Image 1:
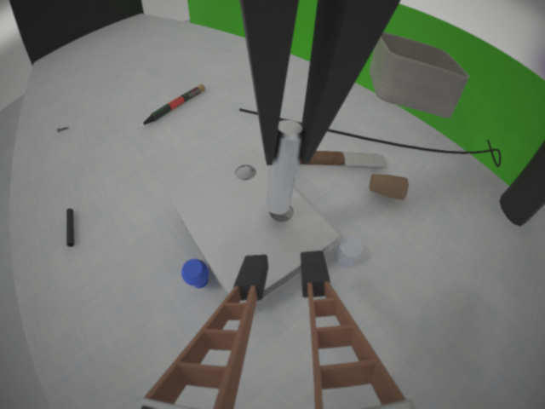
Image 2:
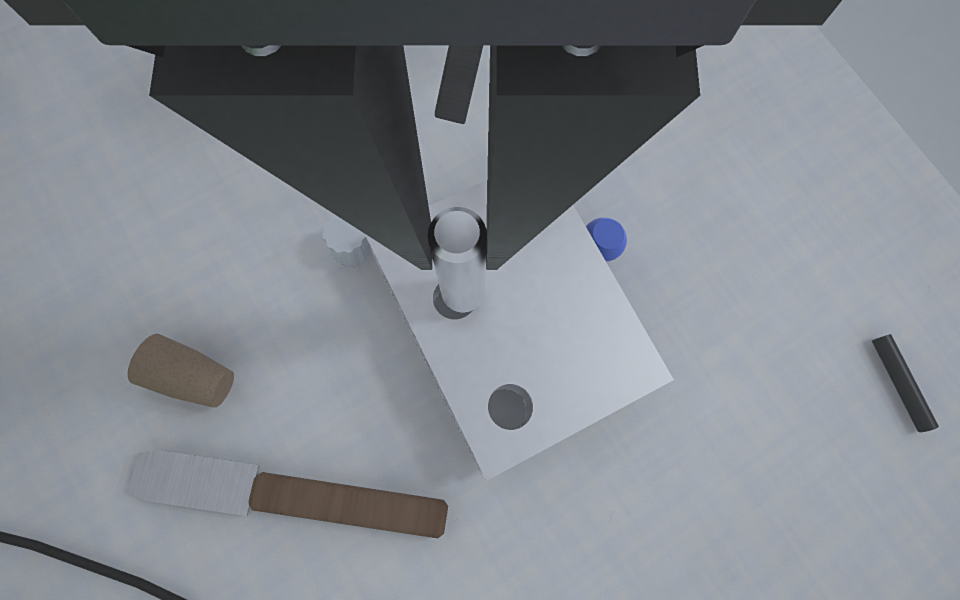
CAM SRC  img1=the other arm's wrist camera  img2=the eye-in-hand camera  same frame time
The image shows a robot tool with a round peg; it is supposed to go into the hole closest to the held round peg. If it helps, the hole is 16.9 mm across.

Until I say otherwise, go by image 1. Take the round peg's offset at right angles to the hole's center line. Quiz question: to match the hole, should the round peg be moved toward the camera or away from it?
Away from it
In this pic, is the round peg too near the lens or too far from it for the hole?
Too near
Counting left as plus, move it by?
-2.9 mm
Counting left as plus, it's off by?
2.9 mm
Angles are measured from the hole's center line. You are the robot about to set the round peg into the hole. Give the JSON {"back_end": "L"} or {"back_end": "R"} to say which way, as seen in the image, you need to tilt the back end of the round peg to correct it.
{"back_end": "L"}
